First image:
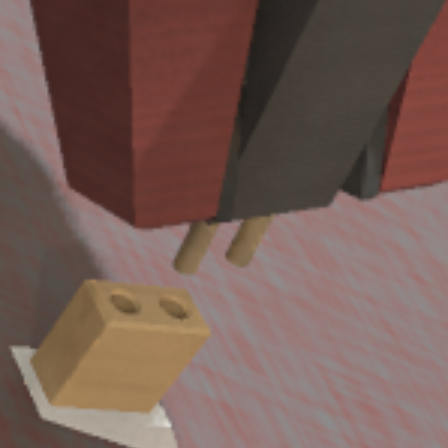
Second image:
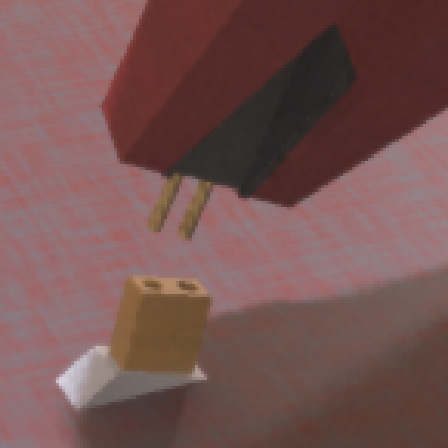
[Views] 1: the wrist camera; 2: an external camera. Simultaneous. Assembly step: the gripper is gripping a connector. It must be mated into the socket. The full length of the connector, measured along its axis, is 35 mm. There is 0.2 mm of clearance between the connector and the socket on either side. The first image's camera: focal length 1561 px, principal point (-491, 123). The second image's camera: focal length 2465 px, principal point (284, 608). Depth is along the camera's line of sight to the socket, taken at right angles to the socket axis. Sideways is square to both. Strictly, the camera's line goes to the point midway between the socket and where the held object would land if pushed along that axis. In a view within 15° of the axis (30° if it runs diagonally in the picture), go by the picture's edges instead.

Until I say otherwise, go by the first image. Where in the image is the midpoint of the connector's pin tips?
(210, 262)
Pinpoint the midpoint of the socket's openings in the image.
(149, 304)
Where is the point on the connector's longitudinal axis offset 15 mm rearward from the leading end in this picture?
(275, 135)
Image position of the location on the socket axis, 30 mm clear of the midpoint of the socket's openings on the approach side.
(340, 43)
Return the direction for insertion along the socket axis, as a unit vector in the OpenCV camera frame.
[-0.23, 0.74, 0.63]
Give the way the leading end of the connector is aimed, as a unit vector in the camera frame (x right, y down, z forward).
[-0.03, 0.73, 0.68]
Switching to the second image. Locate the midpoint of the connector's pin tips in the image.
(168, 232)
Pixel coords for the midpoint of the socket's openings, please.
(170, 285)
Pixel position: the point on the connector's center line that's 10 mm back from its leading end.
(198, 163)
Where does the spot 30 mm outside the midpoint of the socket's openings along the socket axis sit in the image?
(224, 71)
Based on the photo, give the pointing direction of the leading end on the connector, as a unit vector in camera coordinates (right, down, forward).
[-0.41, 0.84, 0.35]
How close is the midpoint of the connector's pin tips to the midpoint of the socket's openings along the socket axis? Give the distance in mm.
7.0 mm
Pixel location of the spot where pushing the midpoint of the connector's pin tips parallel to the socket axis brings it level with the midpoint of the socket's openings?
(156, 280)
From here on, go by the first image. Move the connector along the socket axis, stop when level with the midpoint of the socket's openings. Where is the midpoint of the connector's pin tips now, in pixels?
(170, 316)
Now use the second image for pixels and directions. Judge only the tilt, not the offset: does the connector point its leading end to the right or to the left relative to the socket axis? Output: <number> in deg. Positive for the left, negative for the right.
9.6
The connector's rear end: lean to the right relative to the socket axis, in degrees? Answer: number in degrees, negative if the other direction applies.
9.6
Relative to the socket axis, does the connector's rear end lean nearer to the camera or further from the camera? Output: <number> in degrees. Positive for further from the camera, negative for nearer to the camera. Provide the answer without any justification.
6.8
